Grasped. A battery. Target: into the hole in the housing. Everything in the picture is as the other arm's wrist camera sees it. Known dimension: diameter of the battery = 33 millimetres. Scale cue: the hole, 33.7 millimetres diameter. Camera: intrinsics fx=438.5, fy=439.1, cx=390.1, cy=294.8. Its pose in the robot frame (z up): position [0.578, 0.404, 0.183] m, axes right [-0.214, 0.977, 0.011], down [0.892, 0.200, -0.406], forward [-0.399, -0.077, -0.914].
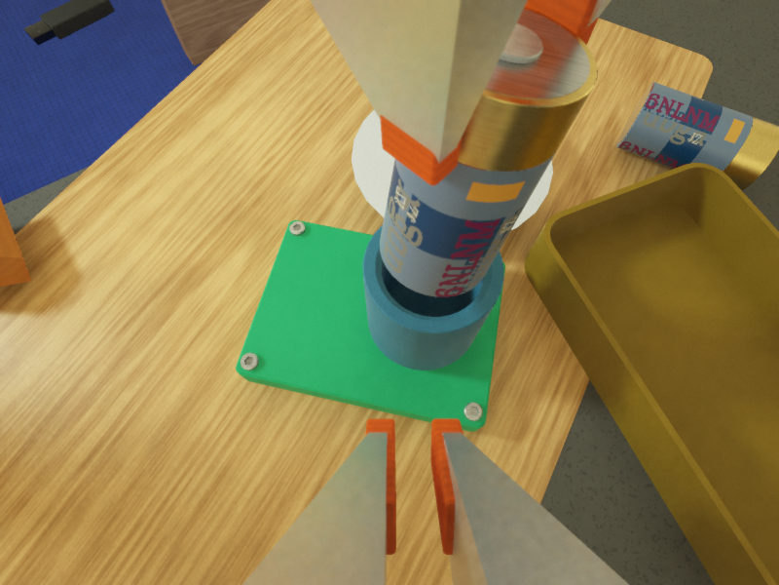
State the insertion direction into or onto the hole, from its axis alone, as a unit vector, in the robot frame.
[0.00, 0.00, -1.00]

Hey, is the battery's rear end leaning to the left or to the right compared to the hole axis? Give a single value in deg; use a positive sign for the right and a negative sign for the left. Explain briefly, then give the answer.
Tip at (434, 249)
50 mm back along its center line: (489, 100)
If it were straight, that would be at (461, 119)
The difference has a component of 24.1 px to the right
At about 5.13 px/mm, that's 24.1 / 5.13 = 4.7 mm
Its rear end leans asin(4.7 / 50) = 5° that way, so its tip points to the left
So: 5

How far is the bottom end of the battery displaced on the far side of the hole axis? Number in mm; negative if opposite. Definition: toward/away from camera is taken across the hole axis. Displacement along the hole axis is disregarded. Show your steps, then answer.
Tip at (434, 249), hole at (433, 265)
Gap along the axis ≈ 11.9 mm
Pushed straight in, it lands at (430, 268)
Its miss has a component of 3.0 px nearer to the camera
Scale that way ≈ 2.75 px/mm
Offset = 3.0 / 2.75 = 1.1 mm
So: -1.1

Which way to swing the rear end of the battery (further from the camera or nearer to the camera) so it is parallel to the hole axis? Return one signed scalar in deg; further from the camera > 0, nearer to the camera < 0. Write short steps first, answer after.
If it were straight, the battery would be seen about 30° from end-on
It's seen about 39° from end-on
Its rear end leans 39 - 30 = 9° further from the camera, so its tip points nearer to the camera
So: -9

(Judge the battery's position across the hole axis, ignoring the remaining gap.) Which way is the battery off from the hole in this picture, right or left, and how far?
Left, 0.7 mm

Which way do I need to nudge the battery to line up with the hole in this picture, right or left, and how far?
Right, 0.7 mm

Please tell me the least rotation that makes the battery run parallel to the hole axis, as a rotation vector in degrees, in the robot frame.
[5, 8, 0]

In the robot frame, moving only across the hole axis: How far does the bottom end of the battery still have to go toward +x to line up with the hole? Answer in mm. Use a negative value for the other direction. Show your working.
Move to the right ≈ 0.7 mm, along [0.01, 1.00, 0.00]
Move further from the camera ≈ 1.1 mm, along [-1.00, 0.01, 0.00]
x: 0.7 × 0.01 + 1.1 × -1.0 = -1.1 mm
So: -1.1

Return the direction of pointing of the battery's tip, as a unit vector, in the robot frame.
[0.14, -0.09, -0.98]

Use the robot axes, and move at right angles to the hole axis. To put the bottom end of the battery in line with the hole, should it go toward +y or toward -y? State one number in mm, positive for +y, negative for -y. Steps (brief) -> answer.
Move to the right ≈ 0.7 mm, along [0.01, 1.00, 0.00]
Move further from the camera ≈ 1.1 mm, along [-1.00, 0.01, 0.00]
y: 0.7 × 1.0 + 1.1 × 0.01 = 0.7 mm
So: 0.7

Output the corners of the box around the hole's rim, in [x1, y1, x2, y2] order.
[381, 221, 485, 314]

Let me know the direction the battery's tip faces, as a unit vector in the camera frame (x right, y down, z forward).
[-0.13, 0.51, 0.85]
